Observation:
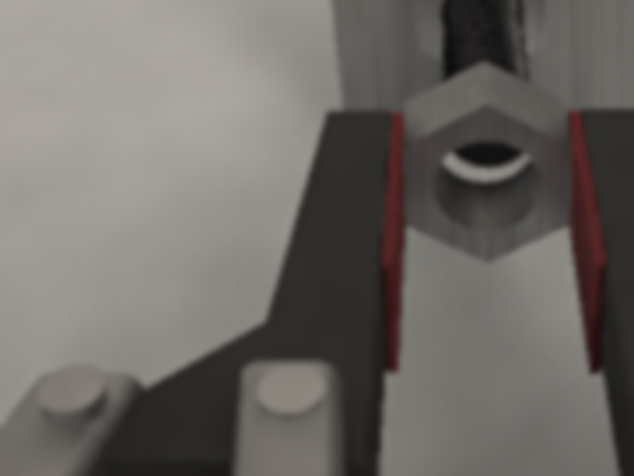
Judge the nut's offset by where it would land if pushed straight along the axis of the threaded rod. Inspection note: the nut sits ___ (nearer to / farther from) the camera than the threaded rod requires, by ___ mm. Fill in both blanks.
Nearer to, 1.2 mm
